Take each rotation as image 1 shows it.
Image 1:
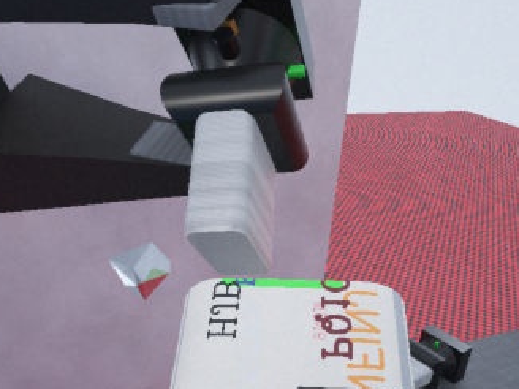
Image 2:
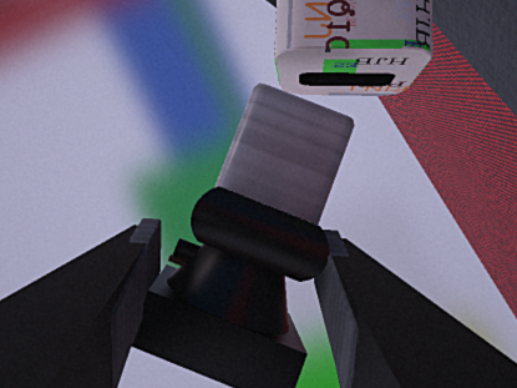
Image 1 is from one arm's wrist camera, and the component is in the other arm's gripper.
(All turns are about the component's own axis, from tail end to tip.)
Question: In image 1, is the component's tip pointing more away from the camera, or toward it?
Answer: toward
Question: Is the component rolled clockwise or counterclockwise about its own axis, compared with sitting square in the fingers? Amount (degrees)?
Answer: counterclockwise, 2°
